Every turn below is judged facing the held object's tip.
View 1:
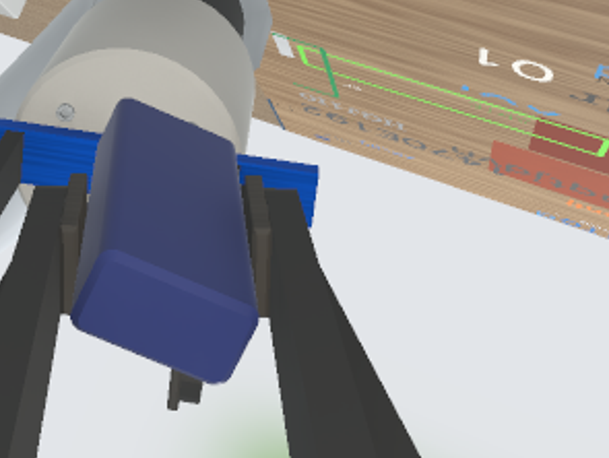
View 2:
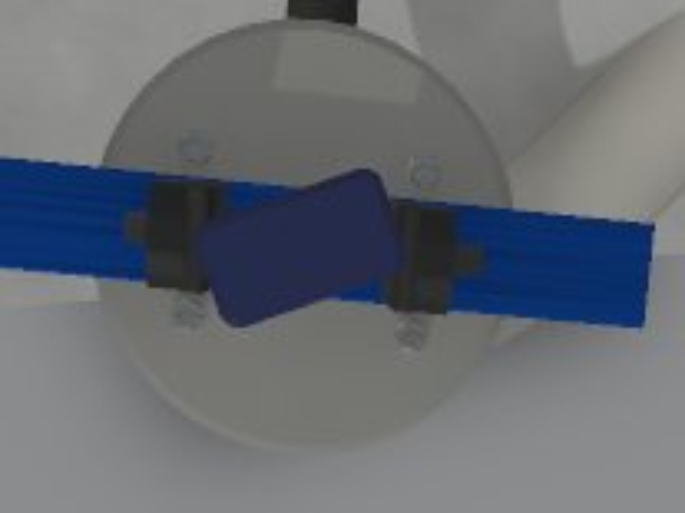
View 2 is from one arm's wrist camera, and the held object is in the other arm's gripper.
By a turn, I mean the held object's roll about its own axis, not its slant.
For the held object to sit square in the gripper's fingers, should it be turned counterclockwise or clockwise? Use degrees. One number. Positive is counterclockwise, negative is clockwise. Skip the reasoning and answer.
-24.0

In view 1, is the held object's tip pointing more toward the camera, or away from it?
away

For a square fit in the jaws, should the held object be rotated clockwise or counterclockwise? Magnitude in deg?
clockwise, 24.0°
